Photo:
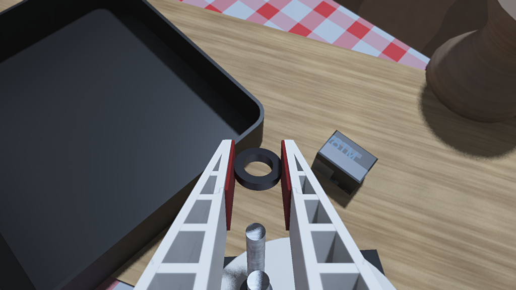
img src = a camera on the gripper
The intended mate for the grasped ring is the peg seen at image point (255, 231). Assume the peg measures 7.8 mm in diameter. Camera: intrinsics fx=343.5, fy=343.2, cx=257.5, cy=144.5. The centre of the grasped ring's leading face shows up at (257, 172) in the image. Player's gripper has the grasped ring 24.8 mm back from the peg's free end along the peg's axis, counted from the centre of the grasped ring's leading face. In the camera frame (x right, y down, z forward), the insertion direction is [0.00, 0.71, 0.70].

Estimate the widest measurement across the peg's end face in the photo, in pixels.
20 px
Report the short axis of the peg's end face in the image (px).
18 px
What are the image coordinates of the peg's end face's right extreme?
(265, 231)
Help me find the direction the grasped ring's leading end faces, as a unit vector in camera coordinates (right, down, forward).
[-0.06, 0.71, 0.70]
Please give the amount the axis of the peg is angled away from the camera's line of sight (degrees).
31°
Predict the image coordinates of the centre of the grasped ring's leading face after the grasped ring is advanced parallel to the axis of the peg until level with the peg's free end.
(257, 212)
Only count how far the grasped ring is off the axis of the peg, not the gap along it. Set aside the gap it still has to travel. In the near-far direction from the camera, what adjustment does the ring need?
Move it nearer the camera.
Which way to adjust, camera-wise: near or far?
Near.
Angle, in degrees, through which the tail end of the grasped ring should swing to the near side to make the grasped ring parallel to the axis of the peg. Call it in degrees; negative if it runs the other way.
0
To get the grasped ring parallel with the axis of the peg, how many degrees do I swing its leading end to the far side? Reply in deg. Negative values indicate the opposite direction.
0
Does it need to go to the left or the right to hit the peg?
left
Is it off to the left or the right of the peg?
right
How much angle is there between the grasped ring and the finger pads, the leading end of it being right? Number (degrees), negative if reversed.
-3
